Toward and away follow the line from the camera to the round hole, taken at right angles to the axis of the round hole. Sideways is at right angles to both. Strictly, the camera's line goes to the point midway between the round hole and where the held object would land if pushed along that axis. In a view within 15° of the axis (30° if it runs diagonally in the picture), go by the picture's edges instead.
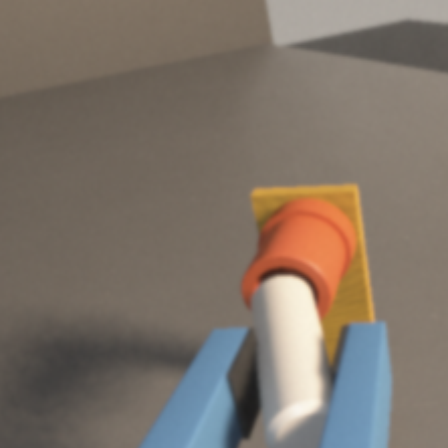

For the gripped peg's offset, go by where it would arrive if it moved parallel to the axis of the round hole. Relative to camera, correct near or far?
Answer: Far
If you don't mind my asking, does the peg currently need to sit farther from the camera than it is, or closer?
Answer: farther
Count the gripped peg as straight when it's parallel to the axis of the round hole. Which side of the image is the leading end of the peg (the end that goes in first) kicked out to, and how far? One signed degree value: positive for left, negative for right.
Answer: 18°
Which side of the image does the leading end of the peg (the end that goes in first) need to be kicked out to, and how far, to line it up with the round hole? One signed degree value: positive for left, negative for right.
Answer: -18°
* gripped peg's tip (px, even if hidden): x=281, y=298
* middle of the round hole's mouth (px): x=286, y=294
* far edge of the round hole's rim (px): x=276, y=318
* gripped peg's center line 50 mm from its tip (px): x=305, y=428
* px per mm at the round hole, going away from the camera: 2.9
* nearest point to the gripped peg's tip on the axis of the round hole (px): x=282, y=303
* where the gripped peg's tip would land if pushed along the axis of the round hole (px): x=285, y=289
